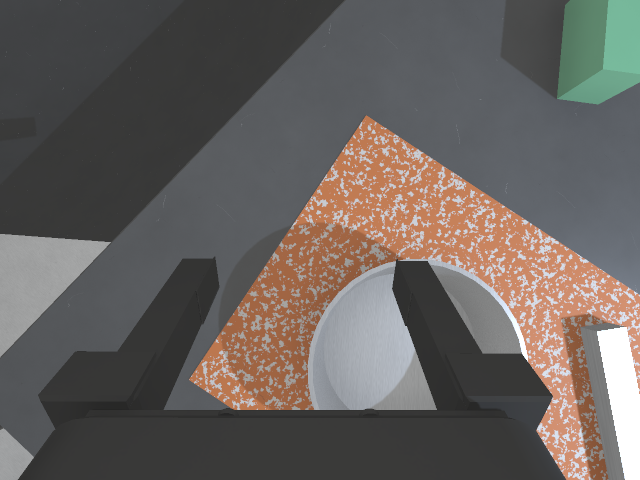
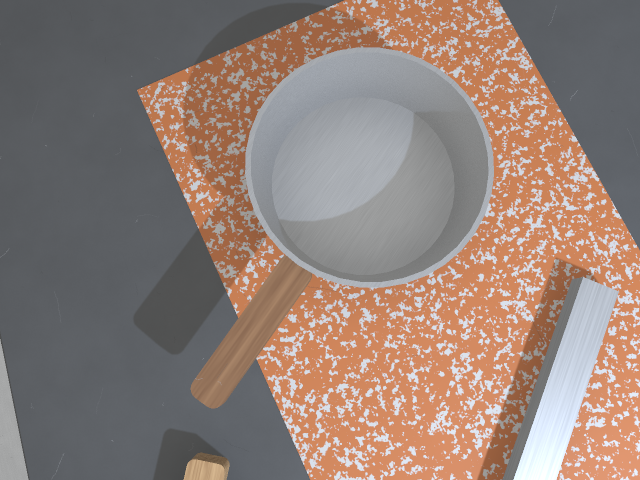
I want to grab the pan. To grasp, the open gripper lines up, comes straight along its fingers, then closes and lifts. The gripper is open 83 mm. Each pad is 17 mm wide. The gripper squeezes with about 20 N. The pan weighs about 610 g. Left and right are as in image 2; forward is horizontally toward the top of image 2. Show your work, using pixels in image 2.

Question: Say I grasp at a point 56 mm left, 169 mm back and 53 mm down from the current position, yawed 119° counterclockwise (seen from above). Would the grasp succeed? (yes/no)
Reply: Open fingertips: [218, 339] and [228, 193]
Their height above the table: 80 mm
Way in: clear.
Between the pads: nothing. They close 44 mm to the side of it.
Answer: no
